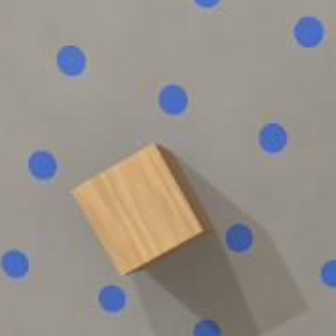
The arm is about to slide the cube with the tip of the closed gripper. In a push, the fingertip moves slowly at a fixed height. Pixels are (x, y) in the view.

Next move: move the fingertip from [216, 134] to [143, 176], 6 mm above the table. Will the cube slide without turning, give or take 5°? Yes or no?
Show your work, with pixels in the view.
In the view, it goes mostly left.
The center of mass is at [148, 211]. Projected to the push's height, it's at [154, 212].
The push's line passes above the center of mass.
Pushing left, above the center of mass, turns it counterclockwise.
Answer: No
